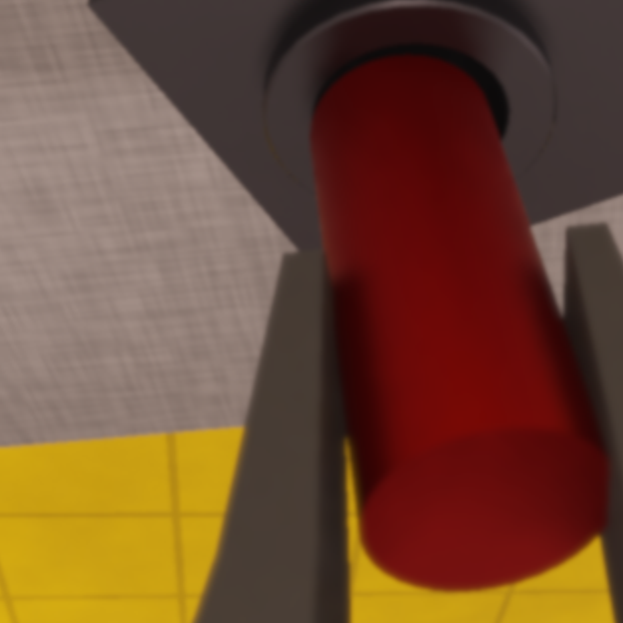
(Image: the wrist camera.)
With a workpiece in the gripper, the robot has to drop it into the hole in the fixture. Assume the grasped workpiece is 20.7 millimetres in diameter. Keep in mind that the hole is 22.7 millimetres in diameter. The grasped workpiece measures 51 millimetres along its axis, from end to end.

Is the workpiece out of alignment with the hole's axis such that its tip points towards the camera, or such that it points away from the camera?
Away

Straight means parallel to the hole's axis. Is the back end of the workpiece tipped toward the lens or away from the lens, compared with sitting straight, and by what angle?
Toward the lens, 7°

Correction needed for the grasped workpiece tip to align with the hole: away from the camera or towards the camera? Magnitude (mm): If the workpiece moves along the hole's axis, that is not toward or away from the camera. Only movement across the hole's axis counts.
0 mm

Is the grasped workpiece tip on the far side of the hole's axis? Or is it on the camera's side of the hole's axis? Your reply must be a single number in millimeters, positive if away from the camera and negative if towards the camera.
0

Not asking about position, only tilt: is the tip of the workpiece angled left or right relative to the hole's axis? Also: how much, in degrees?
Left, 6°

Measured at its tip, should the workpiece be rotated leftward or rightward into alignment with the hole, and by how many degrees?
Rightward, 6°

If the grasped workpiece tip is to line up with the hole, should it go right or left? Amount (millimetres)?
Right, 1 mm
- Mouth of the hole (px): (411, 120)
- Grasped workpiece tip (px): (400, 133)
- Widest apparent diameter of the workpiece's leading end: 181 px
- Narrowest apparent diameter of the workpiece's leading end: 145 px
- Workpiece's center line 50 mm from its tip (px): (488, 503)
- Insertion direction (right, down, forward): [-0.07, -0.71, 0.70]
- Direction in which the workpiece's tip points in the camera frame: [-0.16, -0.60, 0.78]
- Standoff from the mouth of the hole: 2 mm
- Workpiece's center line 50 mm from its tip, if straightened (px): (430, 553)
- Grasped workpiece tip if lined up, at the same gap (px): (412, 131)
